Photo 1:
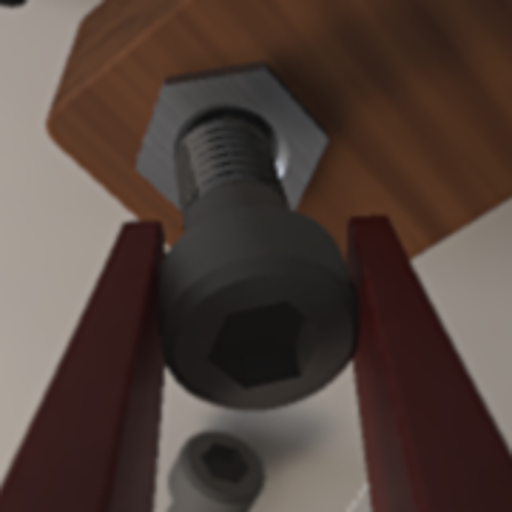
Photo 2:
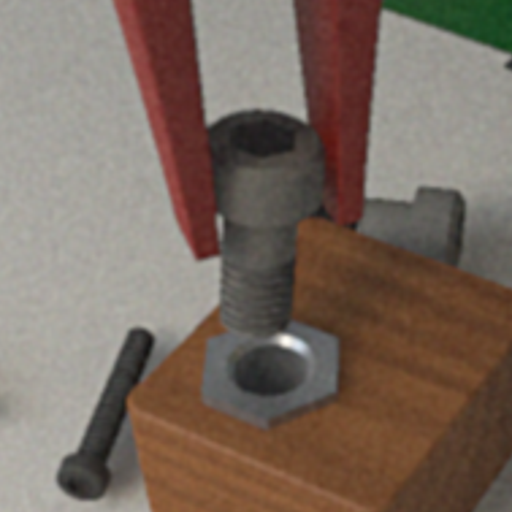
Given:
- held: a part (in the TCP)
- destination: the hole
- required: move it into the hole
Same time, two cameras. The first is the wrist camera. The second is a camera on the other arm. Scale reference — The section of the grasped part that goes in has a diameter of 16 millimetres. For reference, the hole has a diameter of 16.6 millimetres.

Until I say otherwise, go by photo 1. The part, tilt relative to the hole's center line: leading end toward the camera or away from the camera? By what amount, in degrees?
away, 1 degree
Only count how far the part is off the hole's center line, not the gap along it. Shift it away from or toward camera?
Away
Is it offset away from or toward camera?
Toward
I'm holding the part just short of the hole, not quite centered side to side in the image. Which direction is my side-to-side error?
Leftward.
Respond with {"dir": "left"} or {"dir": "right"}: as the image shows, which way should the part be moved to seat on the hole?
{"dir": "right"}
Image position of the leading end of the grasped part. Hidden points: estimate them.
[223, 160]
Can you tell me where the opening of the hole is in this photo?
[231, 154]
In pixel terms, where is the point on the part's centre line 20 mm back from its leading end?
[239, 231]
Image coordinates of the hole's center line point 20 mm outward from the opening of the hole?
[230, 220]
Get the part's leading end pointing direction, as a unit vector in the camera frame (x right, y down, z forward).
[-0.14, -0.58, 0.80]
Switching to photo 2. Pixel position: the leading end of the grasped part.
[256, 317]
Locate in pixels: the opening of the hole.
[270, 365]
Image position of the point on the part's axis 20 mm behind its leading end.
[259, 241]
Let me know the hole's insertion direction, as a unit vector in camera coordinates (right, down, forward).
[0.00, 0.67, 0.74]
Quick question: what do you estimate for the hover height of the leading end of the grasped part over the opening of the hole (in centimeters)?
1.03 cm
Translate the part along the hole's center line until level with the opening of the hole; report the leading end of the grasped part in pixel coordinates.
[260, 351]
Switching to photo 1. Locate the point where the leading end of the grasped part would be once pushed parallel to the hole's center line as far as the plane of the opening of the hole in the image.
[224, 129]
